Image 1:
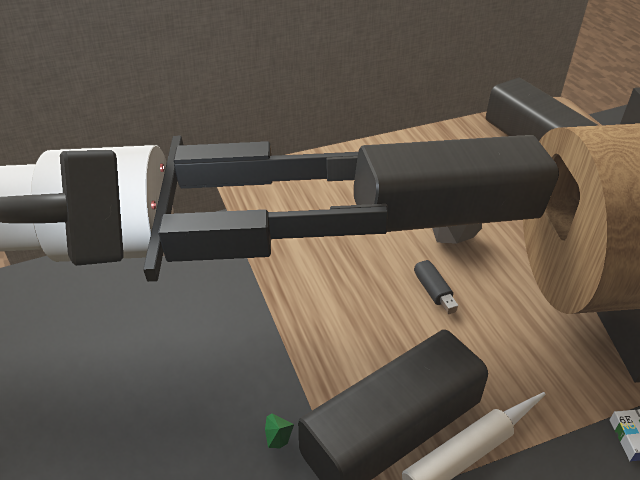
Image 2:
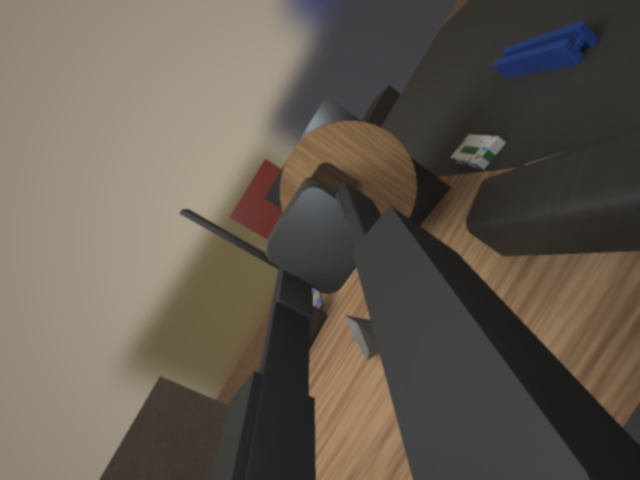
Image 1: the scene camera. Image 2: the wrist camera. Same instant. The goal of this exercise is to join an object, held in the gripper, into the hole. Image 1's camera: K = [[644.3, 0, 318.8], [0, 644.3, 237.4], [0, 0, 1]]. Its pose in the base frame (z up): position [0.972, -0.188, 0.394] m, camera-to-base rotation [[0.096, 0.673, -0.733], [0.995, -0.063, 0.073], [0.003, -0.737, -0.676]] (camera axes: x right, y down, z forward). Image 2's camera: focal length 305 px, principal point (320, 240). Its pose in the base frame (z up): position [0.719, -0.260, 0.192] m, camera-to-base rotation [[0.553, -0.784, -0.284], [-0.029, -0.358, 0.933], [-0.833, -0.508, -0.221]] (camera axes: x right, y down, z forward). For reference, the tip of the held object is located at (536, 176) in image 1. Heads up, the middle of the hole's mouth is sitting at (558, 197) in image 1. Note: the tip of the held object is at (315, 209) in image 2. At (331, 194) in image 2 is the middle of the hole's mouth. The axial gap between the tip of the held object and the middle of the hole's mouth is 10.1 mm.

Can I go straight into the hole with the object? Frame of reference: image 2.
Not yet. Swing the object's rear end 8° down in the image, pivoting on its tip. Shift the object 13.0 mm right and 9.4 mm up in the image. Then push it straight in.
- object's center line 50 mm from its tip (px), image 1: (461, 182)
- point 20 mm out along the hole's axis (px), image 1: (526, 199)
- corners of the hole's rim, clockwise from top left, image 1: (554, 149), (581, 192), (562, 246), (539, 202)
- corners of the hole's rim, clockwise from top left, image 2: (324, 158), (366, 187), (337, 227), (296, 201)
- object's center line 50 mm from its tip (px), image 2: (317, 219)
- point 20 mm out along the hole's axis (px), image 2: (332, 200)
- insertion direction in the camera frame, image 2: [-0.03, -0.36, 0.93]
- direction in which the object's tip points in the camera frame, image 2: [-0.04, -0.23, 0.97]
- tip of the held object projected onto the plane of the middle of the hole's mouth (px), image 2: (315, 205)
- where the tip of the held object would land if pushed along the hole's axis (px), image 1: (552, 175)
